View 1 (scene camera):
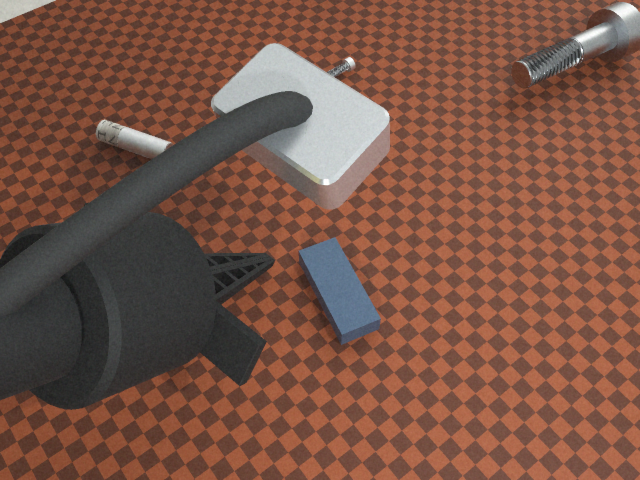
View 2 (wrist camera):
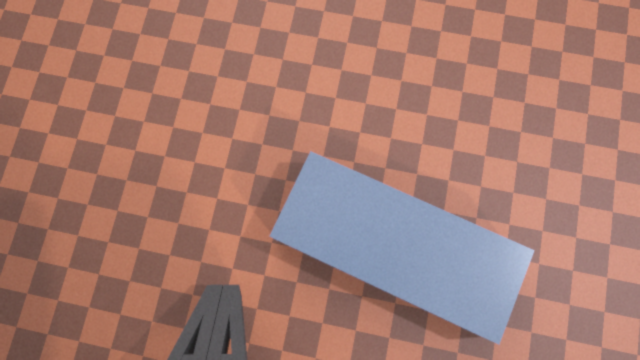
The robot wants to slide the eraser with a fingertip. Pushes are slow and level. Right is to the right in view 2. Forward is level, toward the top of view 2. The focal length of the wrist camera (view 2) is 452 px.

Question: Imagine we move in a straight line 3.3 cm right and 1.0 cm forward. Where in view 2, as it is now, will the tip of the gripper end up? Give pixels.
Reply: [359, 249]

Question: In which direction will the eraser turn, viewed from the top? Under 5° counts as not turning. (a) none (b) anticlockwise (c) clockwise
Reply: c

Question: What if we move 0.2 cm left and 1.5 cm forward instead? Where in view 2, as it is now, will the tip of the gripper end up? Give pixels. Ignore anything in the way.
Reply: [221, 228]
